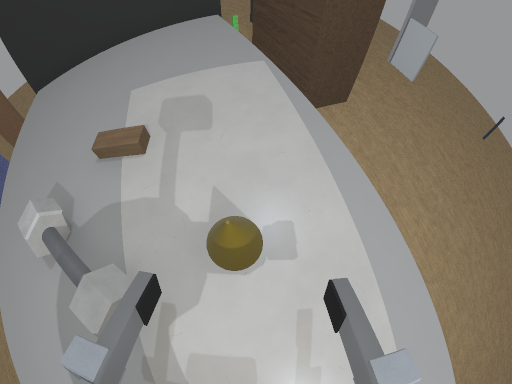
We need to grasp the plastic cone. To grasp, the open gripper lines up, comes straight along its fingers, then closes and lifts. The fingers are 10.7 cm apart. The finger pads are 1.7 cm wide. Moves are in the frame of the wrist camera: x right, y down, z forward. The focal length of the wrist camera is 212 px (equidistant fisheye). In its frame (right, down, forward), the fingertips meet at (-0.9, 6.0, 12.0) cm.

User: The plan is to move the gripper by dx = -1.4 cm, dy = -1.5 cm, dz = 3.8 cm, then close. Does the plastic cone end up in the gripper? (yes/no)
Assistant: no

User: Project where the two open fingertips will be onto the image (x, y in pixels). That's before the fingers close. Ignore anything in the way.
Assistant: (162, 245) and (295, 251)

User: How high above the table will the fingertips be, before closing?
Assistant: 4.0 cm
